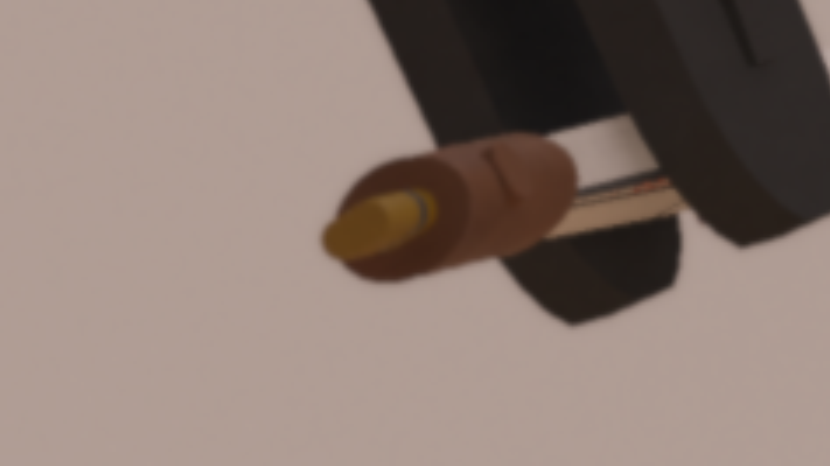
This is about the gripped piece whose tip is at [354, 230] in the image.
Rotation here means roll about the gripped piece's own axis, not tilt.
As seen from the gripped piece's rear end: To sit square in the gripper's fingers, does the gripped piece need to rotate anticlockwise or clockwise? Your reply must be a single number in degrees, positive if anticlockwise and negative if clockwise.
5
